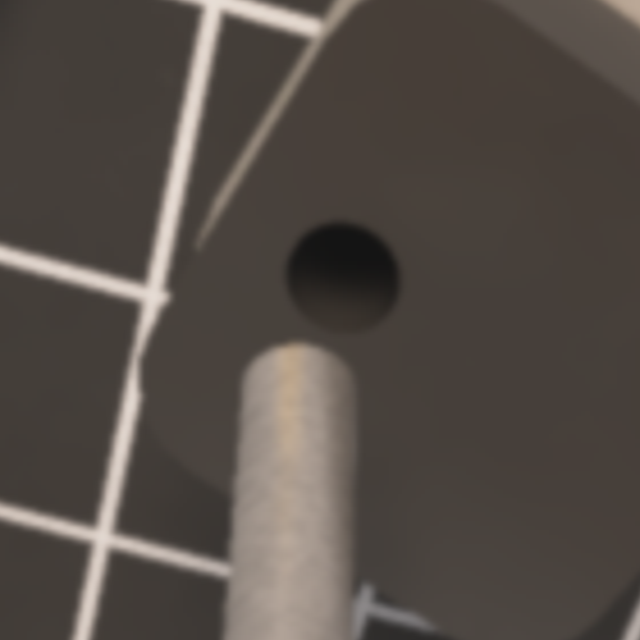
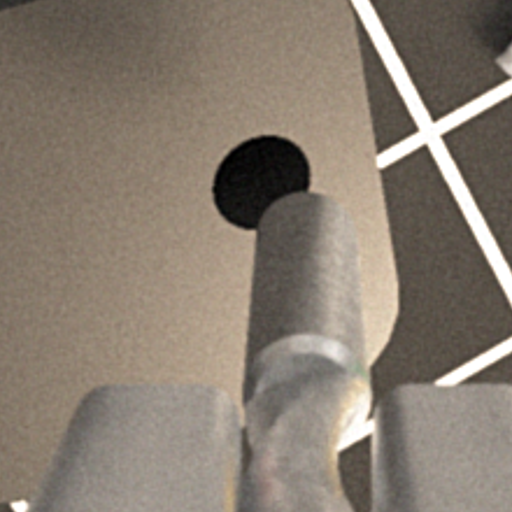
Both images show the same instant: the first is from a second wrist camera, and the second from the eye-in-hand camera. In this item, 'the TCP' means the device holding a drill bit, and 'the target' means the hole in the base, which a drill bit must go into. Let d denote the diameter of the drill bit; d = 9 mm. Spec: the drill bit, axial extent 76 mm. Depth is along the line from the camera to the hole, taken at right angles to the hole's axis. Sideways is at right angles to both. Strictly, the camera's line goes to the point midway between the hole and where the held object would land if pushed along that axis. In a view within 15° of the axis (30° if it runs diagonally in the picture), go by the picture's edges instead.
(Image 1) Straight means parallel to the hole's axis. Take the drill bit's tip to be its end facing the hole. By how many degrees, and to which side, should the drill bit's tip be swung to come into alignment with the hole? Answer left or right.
16 degrees, right

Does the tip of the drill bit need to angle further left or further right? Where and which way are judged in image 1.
Further right

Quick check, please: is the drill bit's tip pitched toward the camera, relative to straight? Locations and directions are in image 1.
Yes

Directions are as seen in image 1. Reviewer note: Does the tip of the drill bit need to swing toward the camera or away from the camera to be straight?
The tip needs to swing 14° away from the camera.

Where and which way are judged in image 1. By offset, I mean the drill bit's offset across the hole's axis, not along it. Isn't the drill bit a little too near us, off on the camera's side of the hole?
No

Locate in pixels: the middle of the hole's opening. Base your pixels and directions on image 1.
[342, 279]

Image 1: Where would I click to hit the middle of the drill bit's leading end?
[299, 381]

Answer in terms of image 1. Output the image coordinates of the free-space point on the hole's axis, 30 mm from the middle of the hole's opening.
[271, 417]

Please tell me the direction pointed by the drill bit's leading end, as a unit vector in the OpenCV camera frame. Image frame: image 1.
[0.02, -0.76, 0.65]

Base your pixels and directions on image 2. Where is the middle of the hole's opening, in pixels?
[262, 183]

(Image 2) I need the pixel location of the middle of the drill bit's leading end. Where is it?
[306, 237]

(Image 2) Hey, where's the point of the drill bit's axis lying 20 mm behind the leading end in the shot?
[306, 323]

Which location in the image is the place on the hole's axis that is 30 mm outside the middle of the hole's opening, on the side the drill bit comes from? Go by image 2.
[376, 331]

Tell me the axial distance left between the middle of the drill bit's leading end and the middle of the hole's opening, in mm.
17

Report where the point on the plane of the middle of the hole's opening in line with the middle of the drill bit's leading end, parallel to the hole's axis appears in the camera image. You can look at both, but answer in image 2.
[248, 162]

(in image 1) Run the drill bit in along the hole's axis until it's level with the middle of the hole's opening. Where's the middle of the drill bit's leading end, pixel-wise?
[336, 308]
